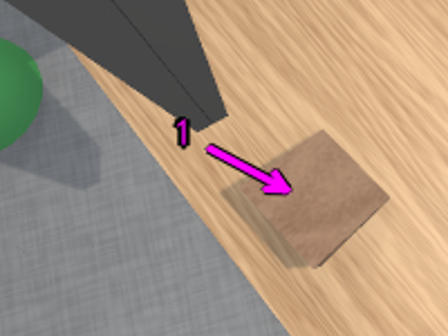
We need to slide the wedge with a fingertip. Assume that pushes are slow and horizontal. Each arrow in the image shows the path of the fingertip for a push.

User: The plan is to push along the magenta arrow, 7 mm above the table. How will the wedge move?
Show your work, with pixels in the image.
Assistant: The push goes from [210, 148] to [286, 189].
In the image, it goes mostly right.
The center of mass is at [310, 203].
The push's line passes through the center of mass.
Pushing right, through the center of mass, slides it with almost no turn.
Answer: It slides along with almost no turn.
